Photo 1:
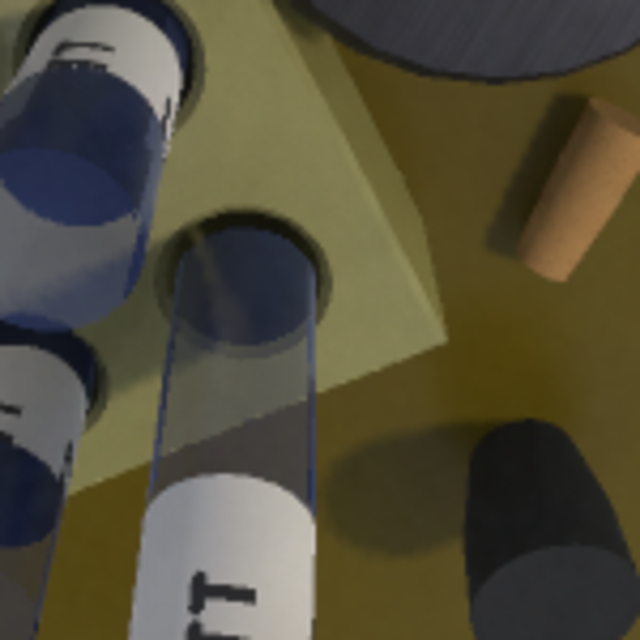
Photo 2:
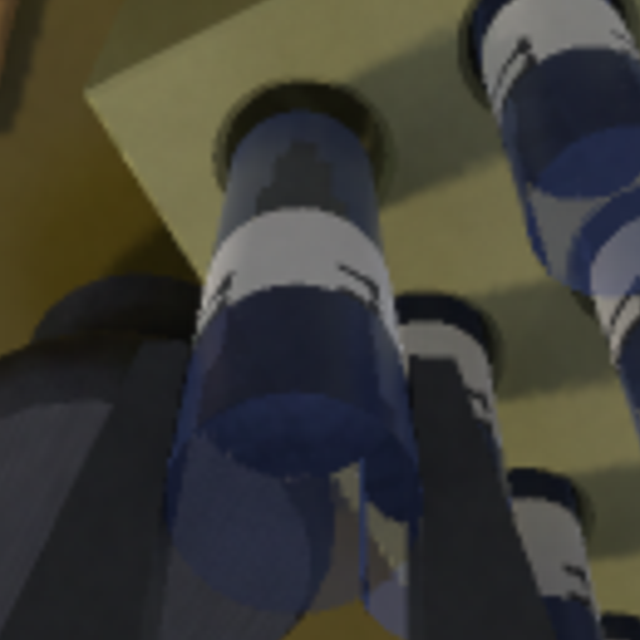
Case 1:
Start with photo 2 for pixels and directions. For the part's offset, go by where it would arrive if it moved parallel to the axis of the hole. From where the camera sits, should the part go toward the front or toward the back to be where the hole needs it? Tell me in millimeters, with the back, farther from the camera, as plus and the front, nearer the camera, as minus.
-2.2 mm

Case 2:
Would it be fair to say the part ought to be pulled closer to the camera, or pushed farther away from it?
pulled

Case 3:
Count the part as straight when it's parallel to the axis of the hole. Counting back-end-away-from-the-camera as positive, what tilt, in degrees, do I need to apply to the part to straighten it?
10 degrees
